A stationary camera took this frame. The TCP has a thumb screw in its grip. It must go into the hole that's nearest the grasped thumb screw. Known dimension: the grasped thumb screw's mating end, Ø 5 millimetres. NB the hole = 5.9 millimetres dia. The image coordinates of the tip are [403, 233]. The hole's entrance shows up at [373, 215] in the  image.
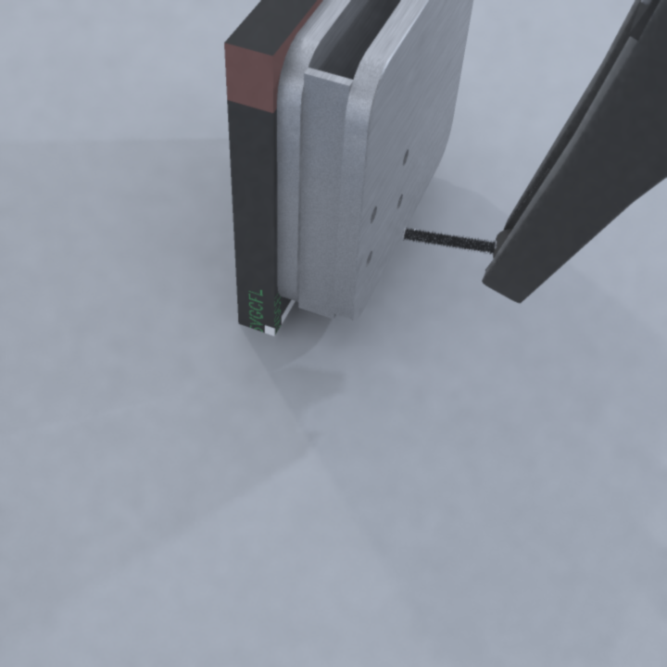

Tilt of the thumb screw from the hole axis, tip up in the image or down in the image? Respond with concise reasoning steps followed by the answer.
Tip at [403, 233]
30 mm back along its center line: [497, 248]
If it were straight, that would be at [494, 261]
The difference has a component of 13.4 px up in the image
At about 3.22 px/mm, that's 13.4 / 3.22 = 4.2 mm
Its tail end leans asin(4.2 / 30) = 8° that way, so its tip points down in the image
Answer: down
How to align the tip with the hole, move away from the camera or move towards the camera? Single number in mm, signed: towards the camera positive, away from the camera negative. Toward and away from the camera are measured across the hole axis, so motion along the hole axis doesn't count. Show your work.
Tip at [403, 233], hole at [373, 215]
Gap along the axis ≈ 10.7 mm
Pushed straight in, it lands at [372, 223]
Its miss has a component of 1.0 px away from the camera
Scale that way ≈ 0.65 px/mm
Offset = 1.0 / 0.65 = 1.5 mm
Answer: 1.5
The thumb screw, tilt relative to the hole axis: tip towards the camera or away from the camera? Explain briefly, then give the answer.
If it were straight, the thumb screw would be seen about 80° from end-on
It's seen about 88° from end-on
Its tail end leans 88 - 80 = 8° away from the camera, so its tip points towards the camera
Answer: towards
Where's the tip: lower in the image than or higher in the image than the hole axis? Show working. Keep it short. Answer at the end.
Tip at [403, 233], hole at [373, 215]
Gap along the axis ≈ 10.7 mm
Pushed straight in, it lands at [372, 223]
Its miss has a component of 9.0 px down in the image
Scale that way ≈ 3.15 px/mm
Offset = 9.0 / 3.15 = 2.9 mm
Answer: lower
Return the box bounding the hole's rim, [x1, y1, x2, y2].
[370, 206, 376, 223]
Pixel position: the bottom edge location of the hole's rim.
[370, 223]
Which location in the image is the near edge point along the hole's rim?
[371, 214]
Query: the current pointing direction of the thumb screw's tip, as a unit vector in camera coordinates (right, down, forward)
[-0.98, -0.17, 0.09]
